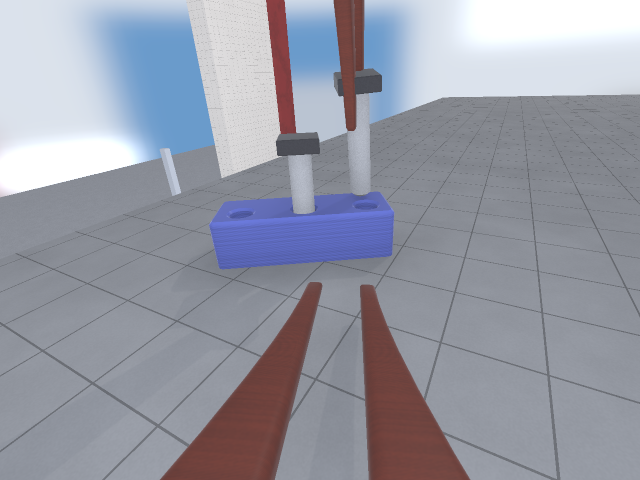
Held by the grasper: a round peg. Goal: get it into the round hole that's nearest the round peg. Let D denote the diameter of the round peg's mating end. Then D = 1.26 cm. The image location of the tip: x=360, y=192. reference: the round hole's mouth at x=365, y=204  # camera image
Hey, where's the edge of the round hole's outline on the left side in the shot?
x=354, y=204
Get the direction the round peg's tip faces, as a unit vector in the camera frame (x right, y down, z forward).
[0.08, 0.81, 0.58]
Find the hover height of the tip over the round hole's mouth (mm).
2.0 mm
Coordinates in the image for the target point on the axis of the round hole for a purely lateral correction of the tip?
x=365, y=201
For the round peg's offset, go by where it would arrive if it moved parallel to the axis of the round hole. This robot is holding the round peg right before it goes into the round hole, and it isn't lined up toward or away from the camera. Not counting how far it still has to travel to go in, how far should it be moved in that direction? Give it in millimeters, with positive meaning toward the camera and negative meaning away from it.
+15.3 mm
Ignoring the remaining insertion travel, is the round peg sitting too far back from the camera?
Yes.
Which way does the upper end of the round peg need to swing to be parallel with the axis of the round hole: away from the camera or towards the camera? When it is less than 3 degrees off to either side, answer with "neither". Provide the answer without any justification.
Away
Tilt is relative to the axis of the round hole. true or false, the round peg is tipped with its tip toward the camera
false
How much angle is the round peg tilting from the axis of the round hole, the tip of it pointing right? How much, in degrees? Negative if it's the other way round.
2
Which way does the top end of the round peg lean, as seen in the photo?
Left
